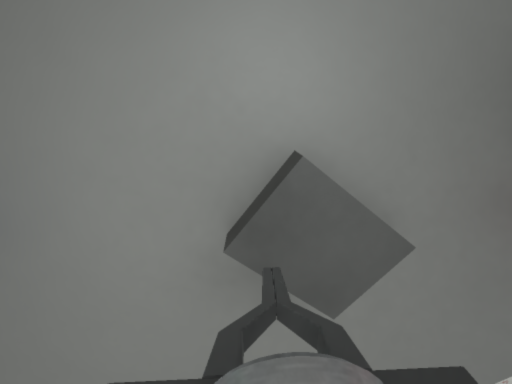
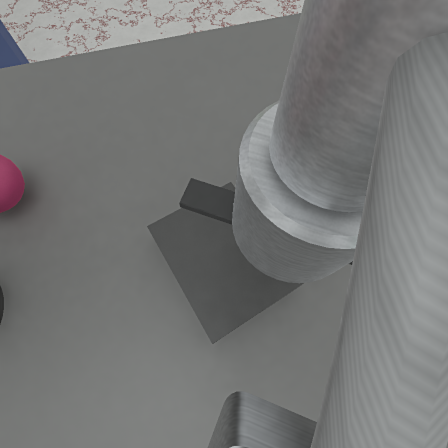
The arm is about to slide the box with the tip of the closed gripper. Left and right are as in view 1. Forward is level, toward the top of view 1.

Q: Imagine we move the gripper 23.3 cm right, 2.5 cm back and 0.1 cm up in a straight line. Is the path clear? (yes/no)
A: yes
